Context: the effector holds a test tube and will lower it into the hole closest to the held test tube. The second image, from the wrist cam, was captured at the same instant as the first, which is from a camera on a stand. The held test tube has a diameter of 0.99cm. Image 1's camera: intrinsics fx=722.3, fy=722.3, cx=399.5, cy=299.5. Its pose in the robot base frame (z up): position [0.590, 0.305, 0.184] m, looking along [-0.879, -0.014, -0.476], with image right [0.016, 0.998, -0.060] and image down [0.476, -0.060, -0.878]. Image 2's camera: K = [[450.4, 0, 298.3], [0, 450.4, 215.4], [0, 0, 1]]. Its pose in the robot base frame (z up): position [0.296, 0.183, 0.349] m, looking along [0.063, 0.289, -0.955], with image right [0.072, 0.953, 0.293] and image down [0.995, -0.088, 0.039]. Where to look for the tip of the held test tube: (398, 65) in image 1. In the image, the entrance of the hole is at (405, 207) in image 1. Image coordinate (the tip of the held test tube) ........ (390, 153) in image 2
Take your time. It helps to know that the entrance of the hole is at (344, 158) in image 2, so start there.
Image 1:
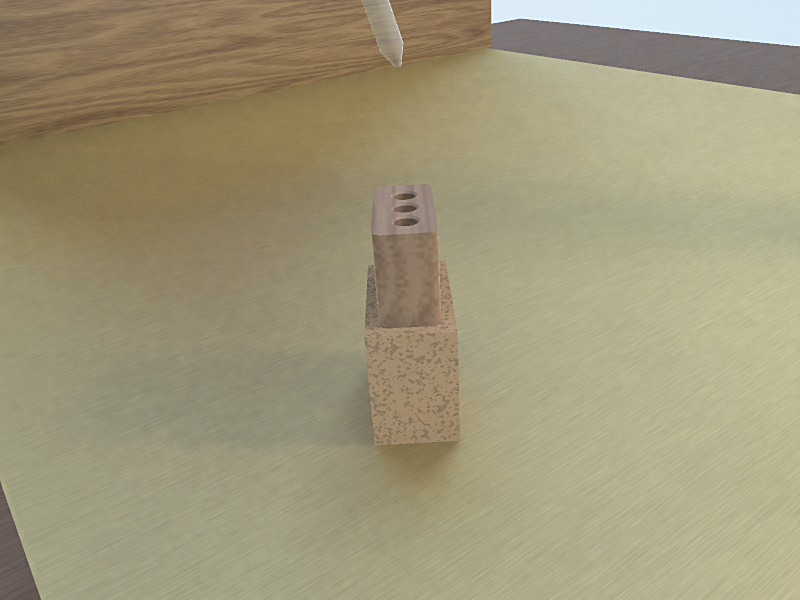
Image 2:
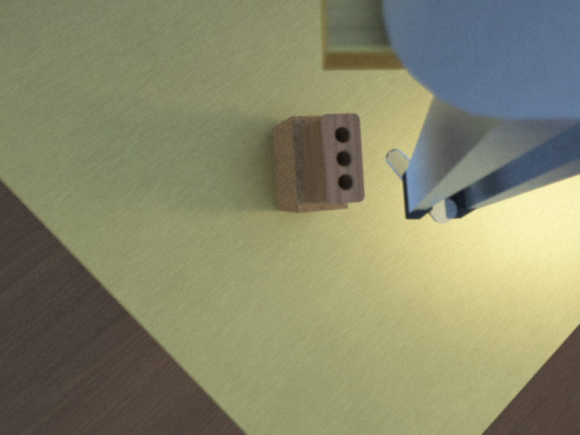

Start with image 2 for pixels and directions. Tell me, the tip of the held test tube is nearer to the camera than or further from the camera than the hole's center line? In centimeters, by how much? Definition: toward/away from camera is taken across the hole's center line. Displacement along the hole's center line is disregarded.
Further, 0.04 cm
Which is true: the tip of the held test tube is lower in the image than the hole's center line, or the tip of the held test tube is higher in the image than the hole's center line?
Lower
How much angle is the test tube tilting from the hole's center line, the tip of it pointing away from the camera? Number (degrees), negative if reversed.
18.0
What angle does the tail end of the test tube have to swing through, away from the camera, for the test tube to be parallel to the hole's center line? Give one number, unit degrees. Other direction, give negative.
18.0
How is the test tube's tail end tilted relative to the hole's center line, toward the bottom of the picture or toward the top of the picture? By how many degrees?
Down, 17.1 degrees
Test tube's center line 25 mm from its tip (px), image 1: (378, 10)
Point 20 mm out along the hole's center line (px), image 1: (402, 165)
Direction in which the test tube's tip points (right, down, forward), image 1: [0.30, 0.63, 0.72]
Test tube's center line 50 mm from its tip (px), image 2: (417, 182)
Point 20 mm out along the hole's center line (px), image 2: (356, 155)
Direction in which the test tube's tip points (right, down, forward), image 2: [-0.05, -0.39, 0.92]
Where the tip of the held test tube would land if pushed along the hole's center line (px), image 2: (345, 162)
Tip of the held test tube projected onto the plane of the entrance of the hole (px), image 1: (406, 209)
